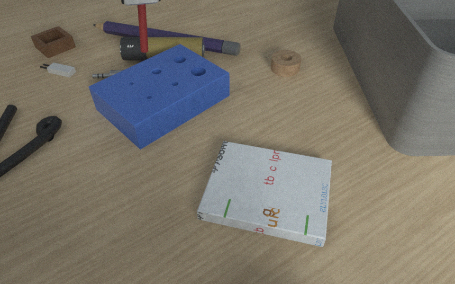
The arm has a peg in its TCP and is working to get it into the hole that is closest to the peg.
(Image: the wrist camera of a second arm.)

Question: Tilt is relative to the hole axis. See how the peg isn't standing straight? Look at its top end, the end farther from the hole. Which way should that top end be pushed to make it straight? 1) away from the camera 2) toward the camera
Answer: 2
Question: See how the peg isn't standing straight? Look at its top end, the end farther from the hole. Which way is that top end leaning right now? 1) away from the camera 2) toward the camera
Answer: 1
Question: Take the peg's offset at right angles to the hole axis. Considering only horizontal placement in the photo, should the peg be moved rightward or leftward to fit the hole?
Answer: It should be moved rightward.
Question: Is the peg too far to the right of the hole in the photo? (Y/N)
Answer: N
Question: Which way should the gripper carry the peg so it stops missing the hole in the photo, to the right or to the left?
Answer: It should carry it to the right.
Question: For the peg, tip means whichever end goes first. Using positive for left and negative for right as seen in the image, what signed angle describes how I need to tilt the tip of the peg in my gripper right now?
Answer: -7°
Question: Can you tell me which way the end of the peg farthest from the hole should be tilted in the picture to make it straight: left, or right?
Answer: Left
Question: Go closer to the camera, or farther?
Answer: Closer.
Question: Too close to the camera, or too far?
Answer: Too far.
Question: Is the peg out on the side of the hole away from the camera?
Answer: Yes
